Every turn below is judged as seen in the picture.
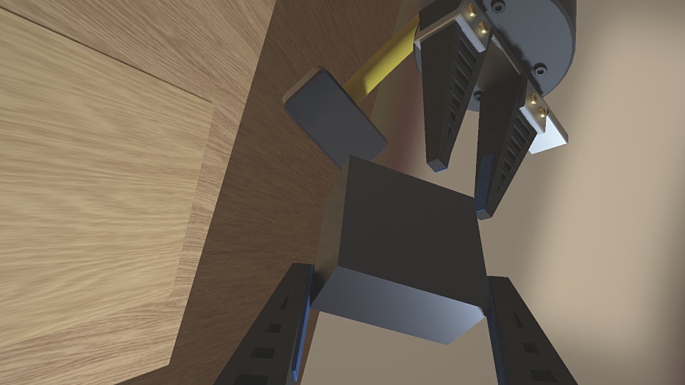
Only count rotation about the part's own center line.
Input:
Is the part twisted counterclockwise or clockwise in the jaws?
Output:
Clockwise

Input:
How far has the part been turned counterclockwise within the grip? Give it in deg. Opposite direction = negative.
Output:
-22
